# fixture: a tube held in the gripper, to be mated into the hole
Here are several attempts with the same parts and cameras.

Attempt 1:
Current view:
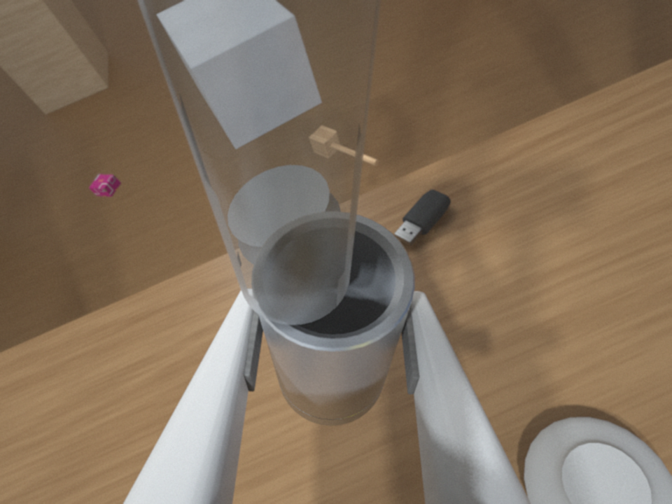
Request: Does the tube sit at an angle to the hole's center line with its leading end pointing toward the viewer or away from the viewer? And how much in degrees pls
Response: Away, 3°
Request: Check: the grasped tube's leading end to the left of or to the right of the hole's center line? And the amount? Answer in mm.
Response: Left, 7.2 mm
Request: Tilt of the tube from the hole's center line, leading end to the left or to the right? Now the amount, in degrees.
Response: 0°
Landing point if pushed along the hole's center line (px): [295, 277]
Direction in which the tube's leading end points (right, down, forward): [-0.03, 0.53, 0.85]

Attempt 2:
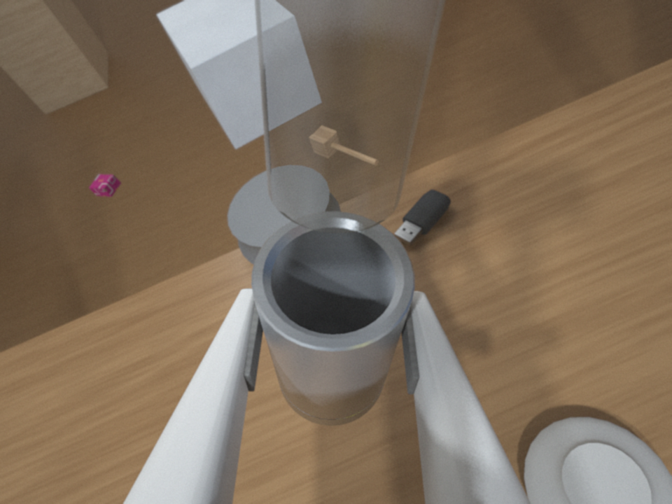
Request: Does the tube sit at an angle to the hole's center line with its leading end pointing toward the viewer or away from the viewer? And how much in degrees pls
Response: Toward, 7°
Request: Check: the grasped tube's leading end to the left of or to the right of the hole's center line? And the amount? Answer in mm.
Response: Left, 0.1 mm
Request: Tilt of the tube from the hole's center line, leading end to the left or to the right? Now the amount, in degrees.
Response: Left, 3°
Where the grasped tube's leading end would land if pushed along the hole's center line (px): [333, 261]
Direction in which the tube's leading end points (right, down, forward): [-0.06, 0.67, 0.74]

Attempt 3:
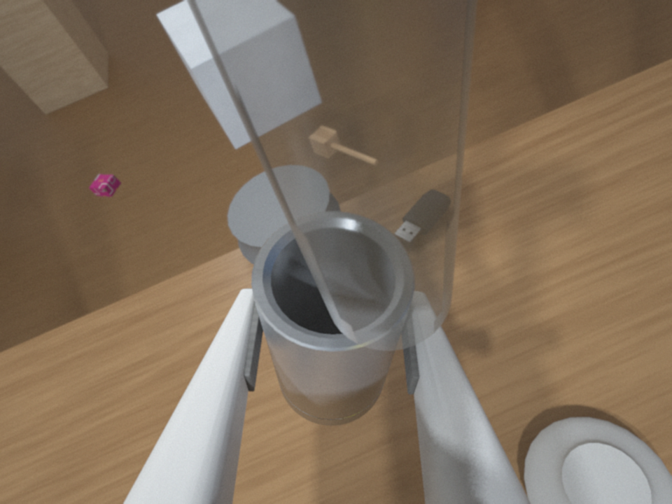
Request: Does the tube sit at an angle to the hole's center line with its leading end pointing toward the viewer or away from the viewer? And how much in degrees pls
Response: Away, 3°
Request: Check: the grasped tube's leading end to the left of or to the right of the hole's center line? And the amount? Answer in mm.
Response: Right, 10.0 mm
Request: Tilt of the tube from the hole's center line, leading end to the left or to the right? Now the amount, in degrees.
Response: Right, 11°
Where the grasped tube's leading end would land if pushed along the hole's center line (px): [383, 313]
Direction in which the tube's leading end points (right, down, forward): [0.18, 0.54, 0.82]

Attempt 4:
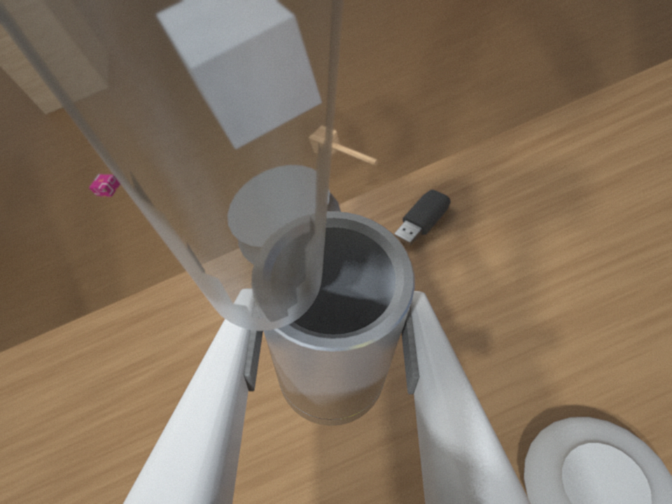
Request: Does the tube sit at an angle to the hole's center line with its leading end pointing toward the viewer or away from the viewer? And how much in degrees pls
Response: Away, 12°
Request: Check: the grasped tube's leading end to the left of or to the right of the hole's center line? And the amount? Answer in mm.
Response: Left, 12.6 mm
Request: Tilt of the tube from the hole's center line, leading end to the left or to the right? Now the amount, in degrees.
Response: Left, 1°
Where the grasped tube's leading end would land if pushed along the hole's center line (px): [267, 286]
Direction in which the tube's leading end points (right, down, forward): [-0.06, 0.39, 0.92]

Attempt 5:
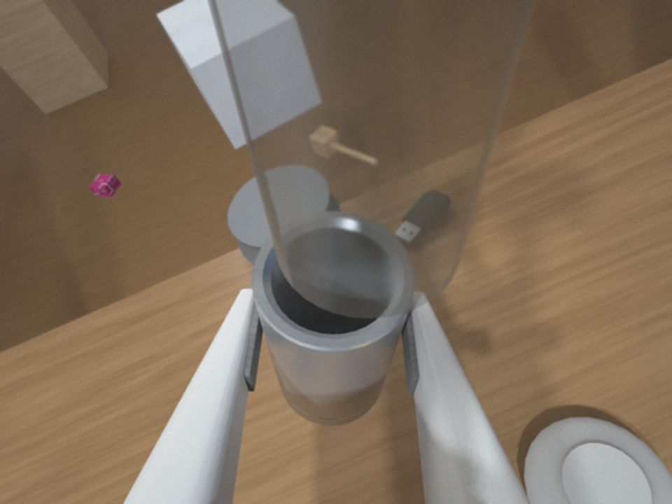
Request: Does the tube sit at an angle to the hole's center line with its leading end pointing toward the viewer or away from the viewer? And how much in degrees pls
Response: Toward, 3°
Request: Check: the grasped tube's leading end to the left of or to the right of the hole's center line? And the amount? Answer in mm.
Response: Right, 4.6 mm
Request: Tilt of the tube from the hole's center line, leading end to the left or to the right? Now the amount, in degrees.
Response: Right, 4°
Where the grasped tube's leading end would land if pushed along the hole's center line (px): [354, 347]
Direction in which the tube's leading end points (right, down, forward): [0.06, 0.61, 0.79]

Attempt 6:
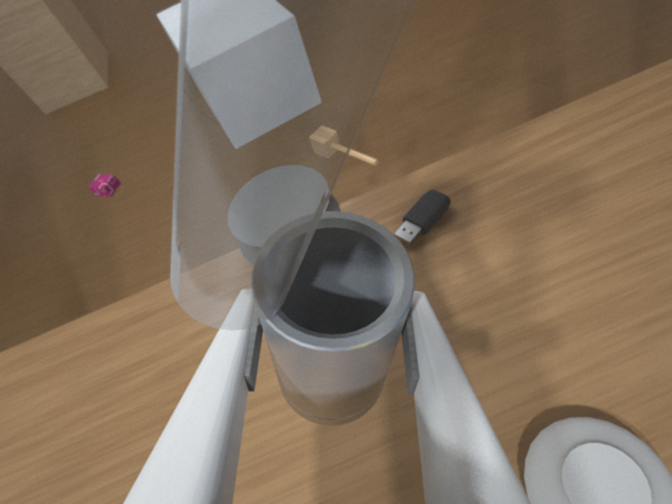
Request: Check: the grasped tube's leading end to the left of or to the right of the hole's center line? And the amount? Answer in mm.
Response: Left, 18.7 mm
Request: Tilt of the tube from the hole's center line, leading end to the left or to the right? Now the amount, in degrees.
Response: Left, 17°
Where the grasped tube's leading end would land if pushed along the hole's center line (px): [234, 289]
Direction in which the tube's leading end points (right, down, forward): [-0.31, 0.58, 0.75]

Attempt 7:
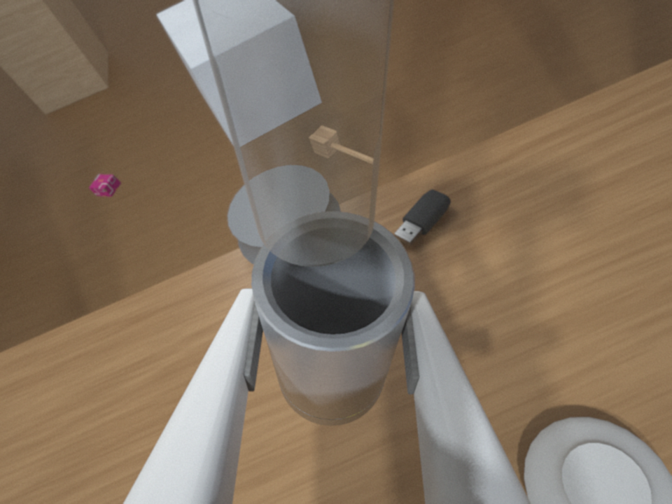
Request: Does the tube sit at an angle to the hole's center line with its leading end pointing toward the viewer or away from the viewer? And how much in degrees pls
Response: Away, 1°
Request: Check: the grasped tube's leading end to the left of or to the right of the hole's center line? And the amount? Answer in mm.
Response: Left, 3.1 mm
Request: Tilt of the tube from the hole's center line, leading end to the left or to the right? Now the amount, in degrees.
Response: Right, 2°
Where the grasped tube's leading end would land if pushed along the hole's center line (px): [317, 254]
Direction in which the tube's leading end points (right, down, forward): [0.02, 0.56, 0.83]

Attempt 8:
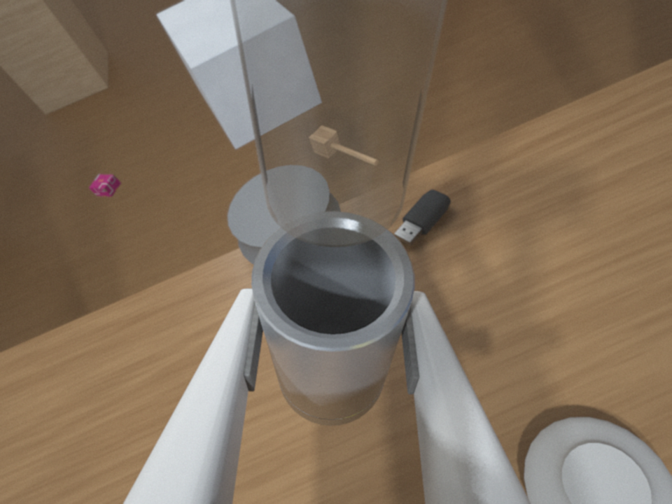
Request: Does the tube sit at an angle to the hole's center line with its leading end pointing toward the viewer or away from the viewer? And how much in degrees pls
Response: 0°
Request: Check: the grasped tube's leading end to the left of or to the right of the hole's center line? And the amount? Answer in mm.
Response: 0.0 mm
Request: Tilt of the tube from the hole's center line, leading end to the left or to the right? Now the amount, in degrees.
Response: 0°
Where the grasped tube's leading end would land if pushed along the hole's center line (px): [333, 272]
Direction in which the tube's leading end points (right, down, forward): [-0.01, 0.57, 0.82]
